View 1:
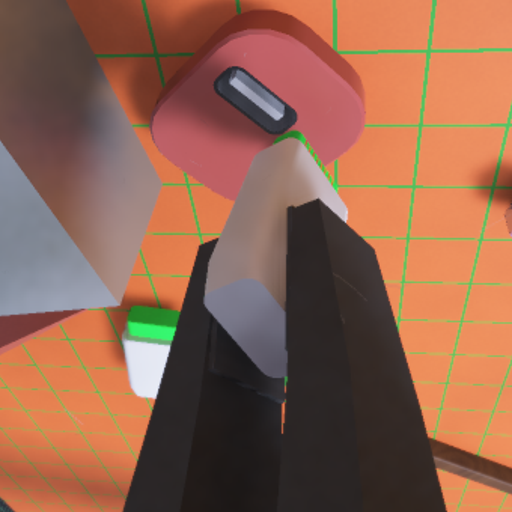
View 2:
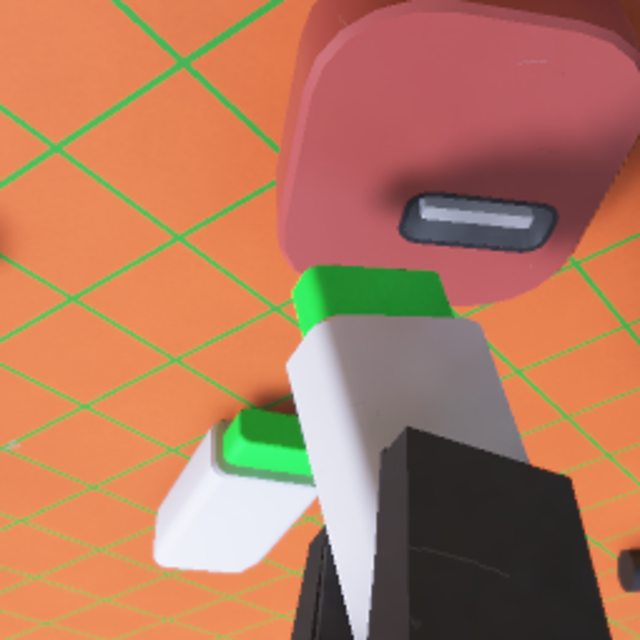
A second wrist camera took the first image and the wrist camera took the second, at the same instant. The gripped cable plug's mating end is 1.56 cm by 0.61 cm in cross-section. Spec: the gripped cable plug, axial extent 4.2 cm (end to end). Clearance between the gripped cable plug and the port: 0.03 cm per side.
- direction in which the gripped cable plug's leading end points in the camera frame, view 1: [0.16, -0.50, 0.85]
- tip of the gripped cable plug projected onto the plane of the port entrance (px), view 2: [360, 220]

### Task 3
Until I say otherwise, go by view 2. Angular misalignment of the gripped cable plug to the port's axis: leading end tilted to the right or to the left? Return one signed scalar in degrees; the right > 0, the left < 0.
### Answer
-9

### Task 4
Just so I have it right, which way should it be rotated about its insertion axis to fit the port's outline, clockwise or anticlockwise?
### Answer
Anticlockwise

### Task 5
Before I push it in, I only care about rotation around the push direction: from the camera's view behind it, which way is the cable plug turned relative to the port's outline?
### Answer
Clockwise
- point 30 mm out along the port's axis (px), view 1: [232, 215]
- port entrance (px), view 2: [479, 223]
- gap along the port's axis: 8.7 mm
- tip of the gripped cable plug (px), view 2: [367, 283]
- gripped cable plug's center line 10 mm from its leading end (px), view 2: [392, 368]
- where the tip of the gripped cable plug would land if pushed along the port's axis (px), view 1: [308, 137]
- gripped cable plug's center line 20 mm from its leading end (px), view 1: [289, 228]
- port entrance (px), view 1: [256, 102]

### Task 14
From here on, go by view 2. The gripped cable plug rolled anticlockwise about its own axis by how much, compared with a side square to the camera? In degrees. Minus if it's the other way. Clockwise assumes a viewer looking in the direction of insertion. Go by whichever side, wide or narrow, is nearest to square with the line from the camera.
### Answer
-34
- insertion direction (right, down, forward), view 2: [-0.12, -0.83, 0.55]

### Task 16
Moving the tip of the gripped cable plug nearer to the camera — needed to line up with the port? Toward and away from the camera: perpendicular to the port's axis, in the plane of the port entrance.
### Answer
no
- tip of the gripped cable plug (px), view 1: [306, 165]
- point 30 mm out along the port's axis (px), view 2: [525, 463]

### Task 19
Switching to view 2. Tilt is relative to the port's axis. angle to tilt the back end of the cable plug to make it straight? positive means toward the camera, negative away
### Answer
+8°

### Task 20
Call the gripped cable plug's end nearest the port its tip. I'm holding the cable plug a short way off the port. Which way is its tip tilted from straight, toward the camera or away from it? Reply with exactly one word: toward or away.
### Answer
toward
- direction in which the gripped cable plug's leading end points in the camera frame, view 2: [-0.28, -0.87, 0.41]

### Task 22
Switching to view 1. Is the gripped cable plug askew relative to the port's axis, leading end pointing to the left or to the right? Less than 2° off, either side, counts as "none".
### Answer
right

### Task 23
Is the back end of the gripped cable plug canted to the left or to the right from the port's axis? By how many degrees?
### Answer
6° left

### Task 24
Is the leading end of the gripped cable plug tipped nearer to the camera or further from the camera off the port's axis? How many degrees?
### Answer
11° further

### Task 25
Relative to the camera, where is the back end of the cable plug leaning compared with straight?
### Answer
Toward the camera
